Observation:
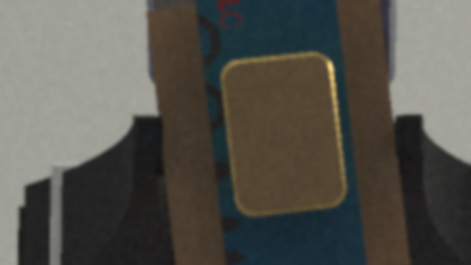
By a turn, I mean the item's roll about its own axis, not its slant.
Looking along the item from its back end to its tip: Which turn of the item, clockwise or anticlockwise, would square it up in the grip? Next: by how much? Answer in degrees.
Anticlockwise, 6 degrees
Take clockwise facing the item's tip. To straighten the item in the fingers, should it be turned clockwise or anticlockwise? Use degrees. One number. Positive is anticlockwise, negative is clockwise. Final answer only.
-6
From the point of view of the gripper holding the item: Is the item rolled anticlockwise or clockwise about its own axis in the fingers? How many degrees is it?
Clockwise, 6 degrees
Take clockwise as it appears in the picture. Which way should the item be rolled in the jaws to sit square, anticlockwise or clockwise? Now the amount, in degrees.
Clockwise, 6 degrees
